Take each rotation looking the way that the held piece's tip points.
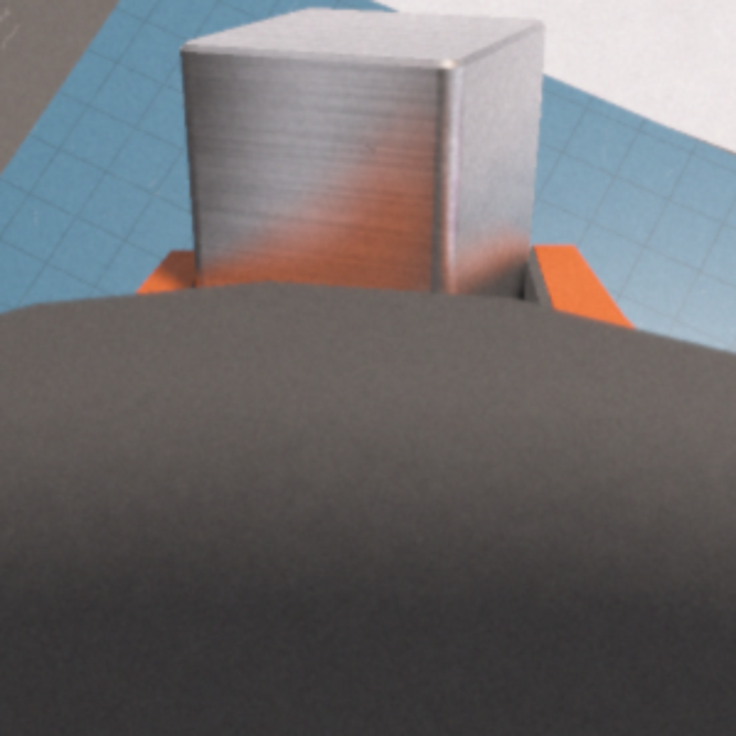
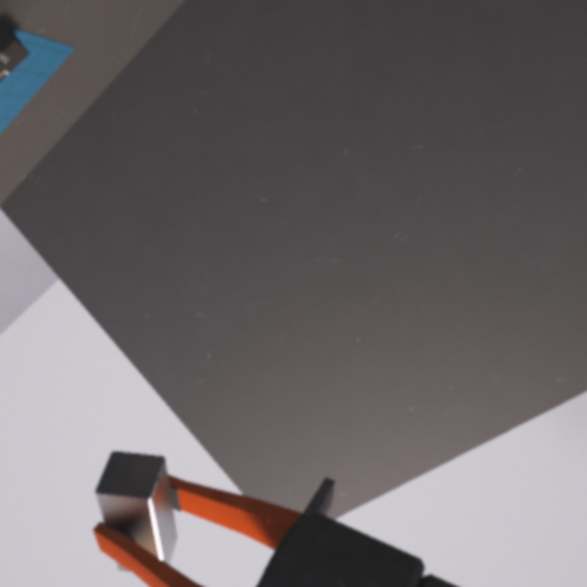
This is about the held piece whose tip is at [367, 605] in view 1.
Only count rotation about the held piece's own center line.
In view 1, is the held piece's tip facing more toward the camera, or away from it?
Away
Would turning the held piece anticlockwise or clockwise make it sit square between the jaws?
Anticlockwise
